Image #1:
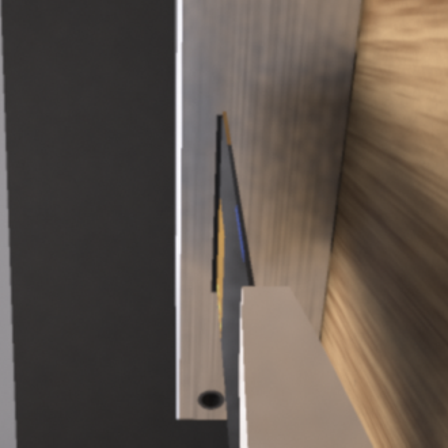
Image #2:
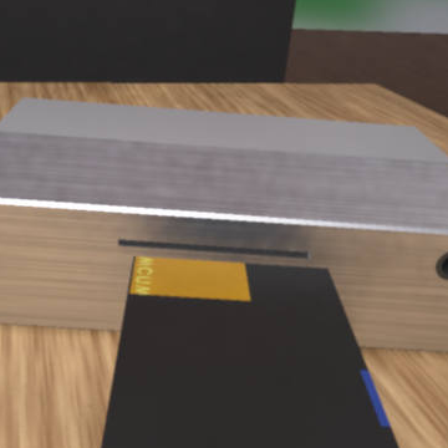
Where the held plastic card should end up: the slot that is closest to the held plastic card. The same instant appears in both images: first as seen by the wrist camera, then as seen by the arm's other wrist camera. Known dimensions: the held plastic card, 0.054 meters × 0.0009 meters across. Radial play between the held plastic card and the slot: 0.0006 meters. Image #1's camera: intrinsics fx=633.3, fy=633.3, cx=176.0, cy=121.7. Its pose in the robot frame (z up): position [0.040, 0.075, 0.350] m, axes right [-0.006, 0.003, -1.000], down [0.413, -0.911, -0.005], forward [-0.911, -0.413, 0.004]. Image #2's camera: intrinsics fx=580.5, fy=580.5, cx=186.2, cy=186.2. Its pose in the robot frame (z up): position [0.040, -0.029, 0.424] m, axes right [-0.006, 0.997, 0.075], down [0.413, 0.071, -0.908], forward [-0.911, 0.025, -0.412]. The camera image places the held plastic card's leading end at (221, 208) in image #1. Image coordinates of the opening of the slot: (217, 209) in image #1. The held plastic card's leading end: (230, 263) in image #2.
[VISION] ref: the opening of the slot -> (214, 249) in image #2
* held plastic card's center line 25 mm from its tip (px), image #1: (227, 269)
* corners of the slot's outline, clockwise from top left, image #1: (216, 115), (225, 115), (218, 291), (211, 291)
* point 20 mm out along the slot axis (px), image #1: (222, 255)
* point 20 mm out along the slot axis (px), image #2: (217, 289)
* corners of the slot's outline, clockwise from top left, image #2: (119, 239), (309, 252), (308, 258), (119, 245)
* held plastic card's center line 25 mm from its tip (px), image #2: (237, 319)
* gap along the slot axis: 6.3 mm
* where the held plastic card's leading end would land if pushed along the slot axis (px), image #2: (229, 251)
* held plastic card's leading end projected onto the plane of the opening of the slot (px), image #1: (219, 195)

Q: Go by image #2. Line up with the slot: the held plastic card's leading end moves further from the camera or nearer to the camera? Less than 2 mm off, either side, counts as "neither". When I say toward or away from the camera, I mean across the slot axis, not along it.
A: neither

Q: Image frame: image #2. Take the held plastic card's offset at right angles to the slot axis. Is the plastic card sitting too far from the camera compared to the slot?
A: Yes

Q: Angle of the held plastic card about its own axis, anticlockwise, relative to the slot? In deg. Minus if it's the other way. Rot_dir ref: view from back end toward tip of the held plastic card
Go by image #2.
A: 0

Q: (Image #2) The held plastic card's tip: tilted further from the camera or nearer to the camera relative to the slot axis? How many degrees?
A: 0°

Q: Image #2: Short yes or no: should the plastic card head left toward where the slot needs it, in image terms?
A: Yes

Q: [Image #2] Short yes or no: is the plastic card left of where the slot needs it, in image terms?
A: No
